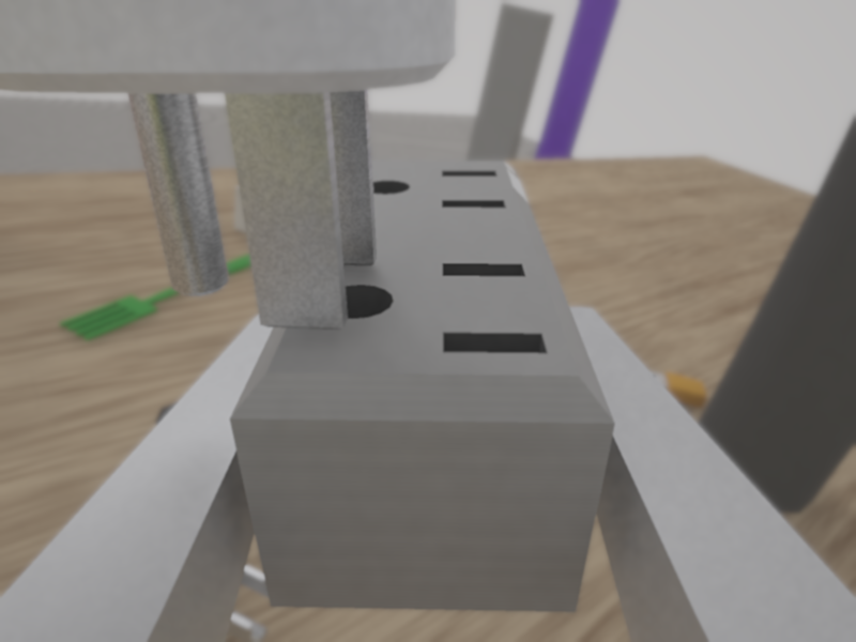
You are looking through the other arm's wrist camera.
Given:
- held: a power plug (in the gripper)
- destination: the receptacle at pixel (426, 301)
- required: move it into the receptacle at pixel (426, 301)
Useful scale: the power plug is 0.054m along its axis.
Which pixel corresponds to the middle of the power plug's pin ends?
(267, 289)

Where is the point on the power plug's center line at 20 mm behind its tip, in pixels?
(229, 29)

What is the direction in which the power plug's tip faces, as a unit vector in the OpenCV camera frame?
[0.01, 0.89, 0.46]

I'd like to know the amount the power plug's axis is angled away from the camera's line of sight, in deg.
67 degrees

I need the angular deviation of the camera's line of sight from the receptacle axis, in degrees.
62 degrees

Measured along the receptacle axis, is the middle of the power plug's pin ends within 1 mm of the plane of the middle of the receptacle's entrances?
yes

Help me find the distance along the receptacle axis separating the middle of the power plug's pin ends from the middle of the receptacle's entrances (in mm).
0.5 mm

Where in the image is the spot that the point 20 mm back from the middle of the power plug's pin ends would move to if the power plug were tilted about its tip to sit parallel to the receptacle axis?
(227, 30)

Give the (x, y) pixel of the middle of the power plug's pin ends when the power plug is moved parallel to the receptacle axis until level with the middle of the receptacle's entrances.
(268, 294)

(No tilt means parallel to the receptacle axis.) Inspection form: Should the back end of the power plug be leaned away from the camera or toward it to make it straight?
The back end should be leaned 3° toward the camera.

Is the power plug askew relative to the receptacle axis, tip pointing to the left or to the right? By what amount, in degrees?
0 degrees

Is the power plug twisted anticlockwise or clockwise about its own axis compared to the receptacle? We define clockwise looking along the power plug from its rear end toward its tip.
clockwise

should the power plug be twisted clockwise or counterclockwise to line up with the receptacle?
counterclockwise

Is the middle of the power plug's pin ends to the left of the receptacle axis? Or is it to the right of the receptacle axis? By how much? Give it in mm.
left, 13.3 mm

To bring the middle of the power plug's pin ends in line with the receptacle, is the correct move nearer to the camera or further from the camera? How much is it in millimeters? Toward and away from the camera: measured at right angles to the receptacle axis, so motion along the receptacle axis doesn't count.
nearer, 3.4 mm
